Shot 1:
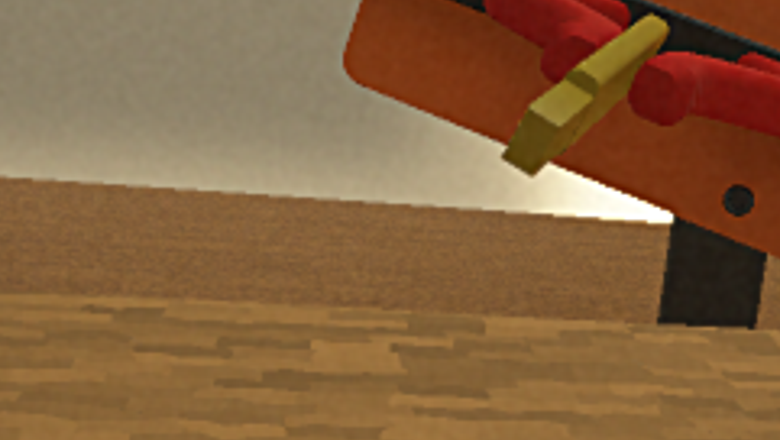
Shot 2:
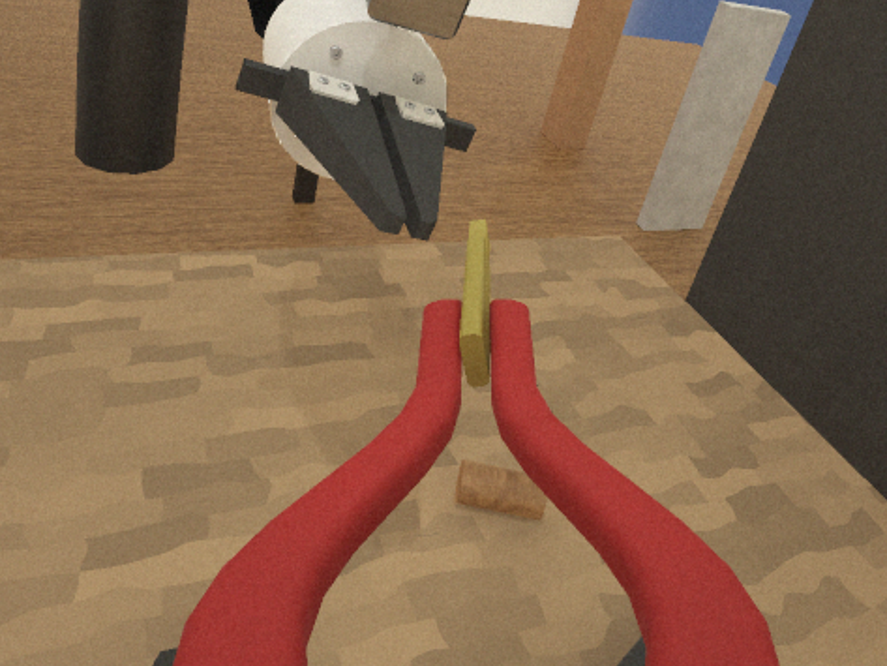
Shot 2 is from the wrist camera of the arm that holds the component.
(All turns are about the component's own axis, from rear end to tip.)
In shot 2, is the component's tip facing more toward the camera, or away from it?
away

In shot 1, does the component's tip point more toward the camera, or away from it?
toward

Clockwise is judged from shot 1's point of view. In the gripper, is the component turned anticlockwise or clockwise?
clockwise
